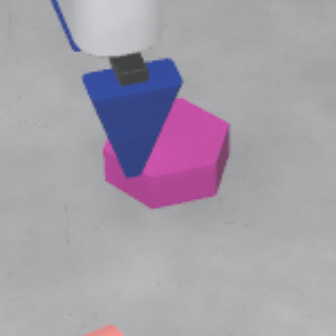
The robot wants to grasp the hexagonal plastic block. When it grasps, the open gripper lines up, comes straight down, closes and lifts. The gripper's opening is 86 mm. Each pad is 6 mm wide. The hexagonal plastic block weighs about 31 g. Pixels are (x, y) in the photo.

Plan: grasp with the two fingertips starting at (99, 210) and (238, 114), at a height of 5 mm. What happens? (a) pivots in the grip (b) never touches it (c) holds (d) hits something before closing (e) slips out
c
